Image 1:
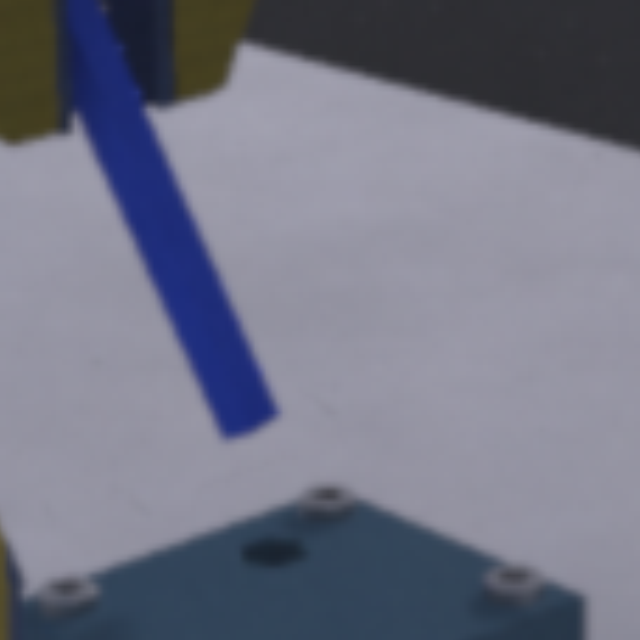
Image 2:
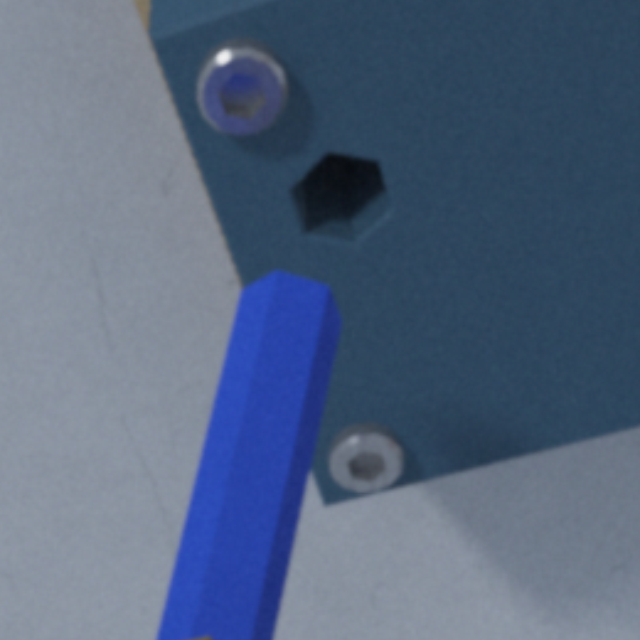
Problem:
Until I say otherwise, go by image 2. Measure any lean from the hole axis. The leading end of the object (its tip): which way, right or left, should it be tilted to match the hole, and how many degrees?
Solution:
Left, 13°
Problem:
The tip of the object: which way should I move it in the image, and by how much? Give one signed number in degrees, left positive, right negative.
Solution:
13°
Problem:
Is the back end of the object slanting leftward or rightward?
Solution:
It slants leftward.
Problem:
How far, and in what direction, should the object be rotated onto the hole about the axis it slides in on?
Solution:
2 degrees counterclockwise
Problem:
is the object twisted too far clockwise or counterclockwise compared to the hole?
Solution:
clockwise
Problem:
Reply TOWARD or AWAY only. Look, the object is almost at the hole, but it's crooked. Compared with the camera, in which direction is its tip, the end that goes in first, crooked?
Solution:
TOWARD
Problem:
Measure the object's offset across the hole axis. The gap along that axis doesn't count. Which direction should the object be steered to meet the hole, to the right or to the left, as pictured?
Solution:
It should be steered to the right.
